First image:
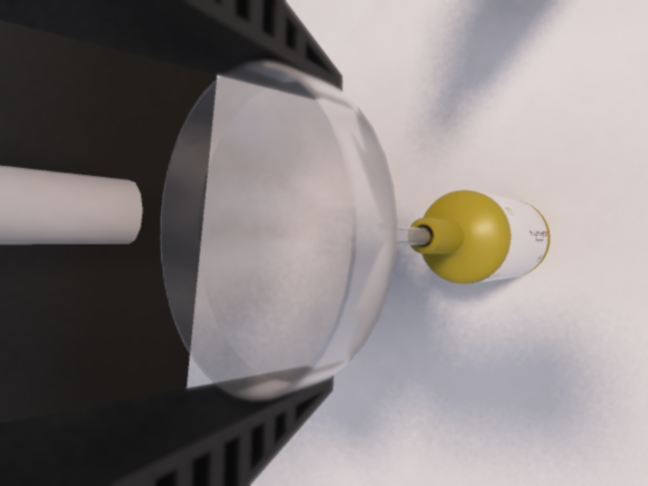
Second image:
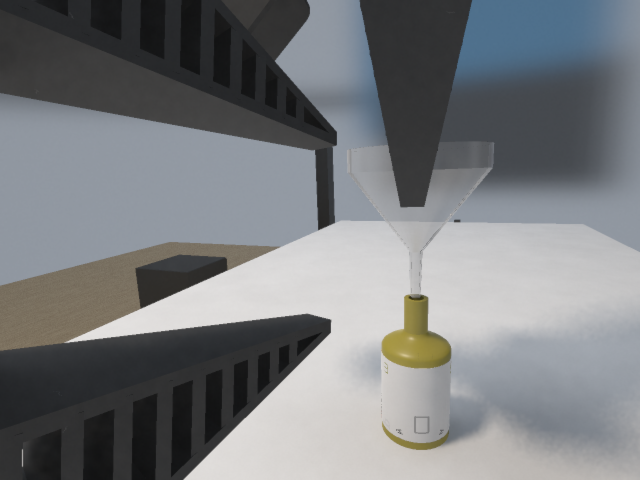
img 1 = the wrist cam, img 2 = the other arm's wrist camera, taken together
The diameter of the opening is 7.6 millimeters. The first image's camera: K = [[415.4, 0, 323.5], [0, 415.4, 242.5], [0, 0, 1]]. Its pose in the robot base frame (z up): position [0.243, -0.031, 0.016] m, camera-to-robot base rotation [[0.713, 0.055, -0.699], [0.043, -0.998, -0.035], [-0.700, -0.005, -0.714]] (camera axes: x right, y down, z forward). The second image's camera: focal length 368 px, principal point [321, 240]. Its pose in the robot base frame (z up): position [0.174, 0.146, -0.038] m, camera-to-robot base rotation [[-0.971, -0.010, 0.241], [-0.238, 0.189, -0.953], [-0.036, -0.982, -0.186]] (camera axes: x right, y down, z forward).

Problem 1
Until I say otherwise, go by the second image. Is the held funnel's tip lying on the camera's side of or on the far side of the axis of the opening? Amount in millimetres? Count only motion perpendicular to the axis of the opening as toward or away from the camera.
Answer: 0.2 mm to the far side
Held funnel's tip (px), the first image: [423, 236]
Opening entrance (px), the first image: [423, 235]
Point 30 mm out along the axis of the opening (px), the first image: [364, 233]
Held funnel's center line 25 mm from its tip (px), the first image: [374, 235]
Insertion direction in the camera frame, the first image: [0.70, 0.01, 0.71]
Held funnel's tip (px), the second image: [415, 296]
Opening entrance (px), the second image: [416, 297]
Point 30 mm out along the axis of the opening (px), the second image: [416, 237]
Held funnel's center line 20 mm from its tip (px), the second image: [415, 256]
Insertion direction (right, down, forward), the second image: [0.04, 0.98, 0.19]
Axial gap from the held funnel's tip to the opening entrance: 0.8 mm
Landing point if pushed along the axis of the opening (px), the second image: [415, 297]
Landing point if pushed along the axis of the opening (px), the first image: [424, 236]
